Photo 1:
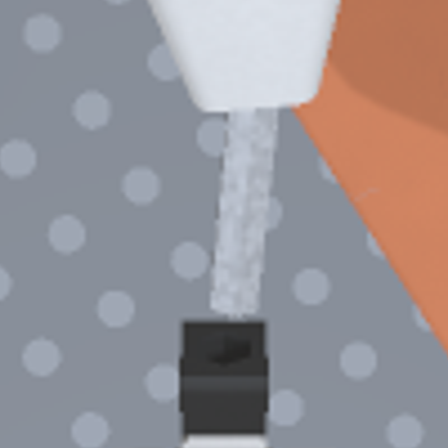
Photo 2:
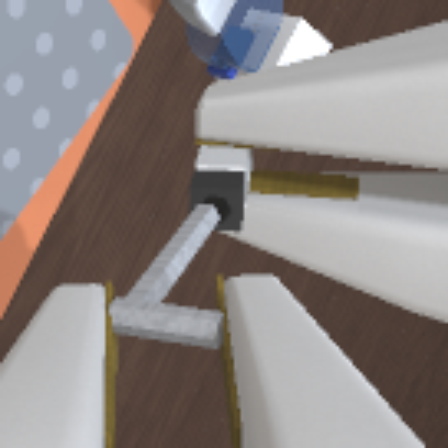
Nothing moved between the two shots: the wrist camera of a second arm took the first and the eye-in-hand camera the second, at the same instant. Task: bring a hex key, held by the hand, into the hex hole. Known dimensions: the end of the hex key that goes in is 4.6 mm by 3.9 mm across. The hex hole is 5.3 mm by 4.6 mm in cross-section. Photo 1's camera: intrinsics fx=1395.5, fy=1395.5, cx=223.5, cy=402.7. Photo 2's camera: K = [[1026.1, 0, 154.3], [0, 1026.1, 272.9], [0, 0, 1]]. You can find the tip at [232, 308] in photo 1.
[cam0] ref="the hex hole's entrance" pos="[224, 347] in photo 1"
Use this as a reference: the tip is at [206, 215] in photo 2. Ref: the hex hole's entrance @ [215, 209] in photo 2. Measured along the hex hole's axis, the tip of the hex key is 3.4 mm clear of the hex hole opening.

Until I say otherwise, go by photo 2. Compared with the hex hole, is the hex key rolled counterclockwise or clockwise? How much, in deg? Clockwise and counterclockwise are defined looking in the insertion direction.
counterclockwise, 1 degree
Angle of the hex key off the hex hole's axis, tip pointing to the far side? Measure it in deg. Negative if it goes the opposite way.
+3
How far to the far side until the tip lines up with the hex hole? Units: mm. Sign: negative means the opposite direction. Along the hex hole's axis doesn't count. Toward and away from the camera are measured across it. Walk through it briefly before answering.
Photo 2: tip at [206, 215], hex hole at [215, 209]
Photo 1: tip at [232, 308], hex hole at [224, 347]
Let g be the gap along the axis, d the offset away from photo 2's camera, and s the offset to the right in photo 2
s ≈ -1.2 mm
In photo 2 it looks 1.2 mm out along the axis: 0.48 g + 0.88 d + 0.01 s = 1.2
In photo 1 it looks 3.4 mm out along the axis: 0.81 g + 0.11 d - 0.57 s = 3.4
Solving: g = 3.4 mm, d = -0.5 mm
So: +0.5
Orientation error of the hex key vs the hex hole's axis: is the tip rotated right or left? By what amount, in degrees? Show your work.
Tip at [206, 215]
30 mm back along its center line: [140, 303]
If it were straight, that would be at [181, 326]
The difference has a component of 44.3 px left
At about 7.74 px/mm, that's 44.3 / 7.74 = 5.7 mm
Its back end leans asin(5.7 / 30) = 11° that way, so its tip points right
So: right, 11 degrees
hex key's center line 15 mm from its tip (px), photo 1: [249, 137]
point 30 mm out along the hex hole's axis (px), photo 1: [224, 12]
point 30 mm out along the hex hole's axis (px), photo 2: [192, 317]
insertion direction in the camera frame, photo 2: [0.15, -0.53, 0.84]
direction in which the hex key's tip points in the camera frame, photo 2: [0.33, -0.43, 0.84]
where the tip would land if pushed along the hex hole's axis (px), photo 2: [208, 205]
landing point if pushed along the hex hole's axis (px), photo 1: [232, 340]
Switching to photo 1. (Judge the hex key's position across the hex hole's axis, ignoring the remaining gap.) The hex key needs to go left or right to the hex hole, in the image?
Left
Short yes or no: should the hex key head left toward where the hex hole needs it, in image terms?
Yes
